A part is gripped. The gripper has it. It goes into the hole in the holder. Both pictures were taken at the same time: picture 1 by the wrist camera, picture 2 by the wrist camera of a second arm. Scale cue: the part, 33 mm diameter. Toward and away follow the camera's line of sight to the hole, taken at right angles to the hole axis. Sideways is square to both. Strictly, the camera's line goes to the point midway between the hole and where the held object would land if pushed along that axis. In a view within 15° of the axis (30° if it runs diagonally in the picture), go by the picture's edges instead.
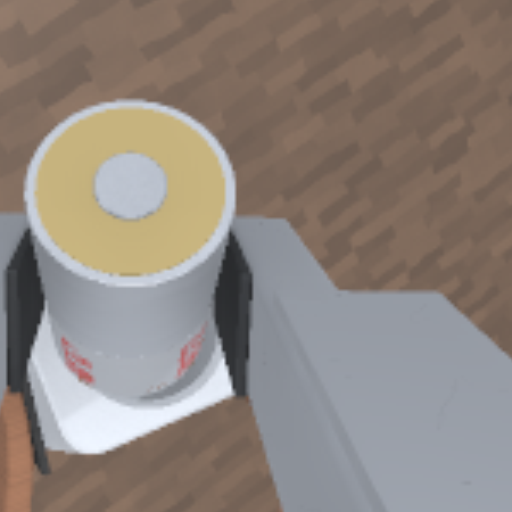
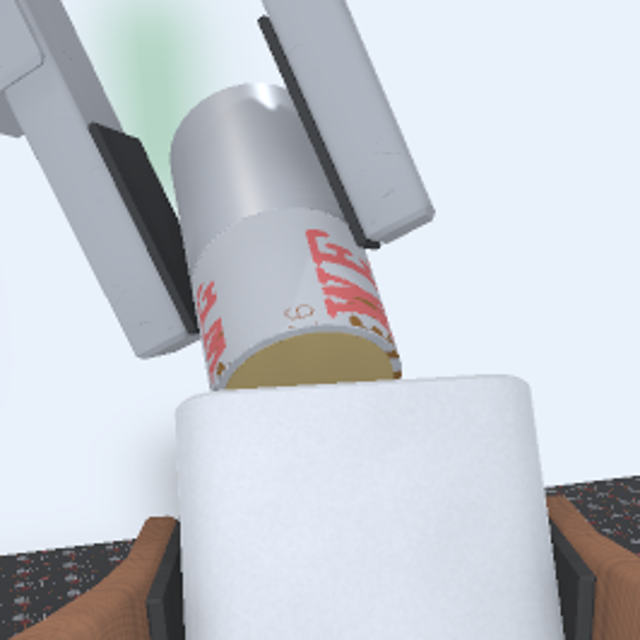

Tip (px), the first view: [128, 323]
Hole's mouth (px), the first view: [146, 321]
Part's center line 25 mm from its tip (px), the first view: [128, 278]
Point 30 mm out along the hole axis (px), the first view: [186, 303]
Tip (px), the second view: [309, 392]
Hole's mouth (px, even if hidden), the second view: [349, 428]
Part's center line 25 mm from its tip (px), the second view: [282, 285]
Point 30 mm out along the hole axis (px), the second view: [334, 264]
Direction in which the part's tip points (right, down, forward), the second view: [0.21, 0.86, -0.47]
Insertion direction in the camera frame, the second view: [0.08, 0.98, -0.20]
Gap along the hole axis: 7.1 mm
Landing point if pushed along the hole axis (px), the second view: [312, 432]
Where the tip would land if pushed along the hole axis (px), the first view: [120, 327]
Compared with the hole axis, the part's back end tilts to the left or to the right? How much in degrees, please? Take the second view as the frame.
8° left
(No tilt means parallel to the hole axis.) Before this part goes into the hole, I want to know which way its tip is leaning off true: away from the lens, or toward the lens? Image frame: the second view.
Toward the lens
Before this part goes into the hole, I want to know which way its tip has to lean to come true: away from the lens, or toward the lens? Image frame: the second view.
Away from the lens
